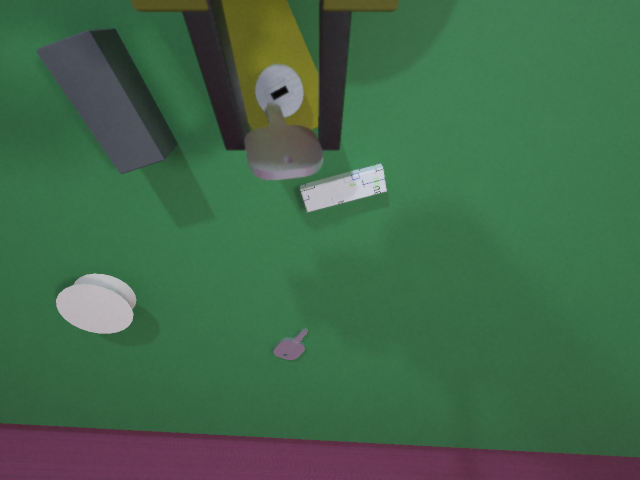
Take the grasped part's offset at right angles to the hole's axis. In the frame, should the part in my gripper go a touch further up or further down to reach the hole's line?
up
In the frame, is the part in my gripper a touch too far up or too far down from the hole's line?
down
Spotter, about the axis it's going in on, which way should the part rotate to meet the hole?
Counterclockwise
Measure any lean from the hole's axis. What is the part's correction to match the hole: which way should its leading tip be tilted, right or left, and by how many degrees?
Right, 10 degrees
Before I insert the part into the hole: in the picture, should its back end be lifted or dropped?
Lifted
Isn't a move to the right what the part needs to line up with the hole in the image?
Yes
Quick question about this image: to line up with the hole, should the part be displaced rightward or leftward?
It should be displaced rightward.
